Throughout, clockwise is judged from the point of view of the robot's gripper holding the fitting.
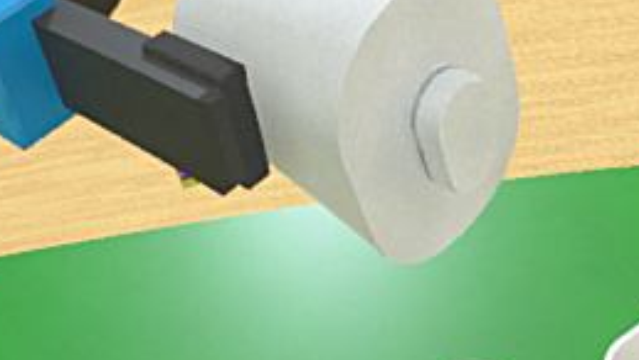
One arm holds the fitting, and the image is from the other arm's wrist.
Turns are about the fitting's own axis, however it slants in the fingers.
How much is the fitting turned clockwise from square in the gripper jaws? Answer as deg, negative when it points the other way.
11
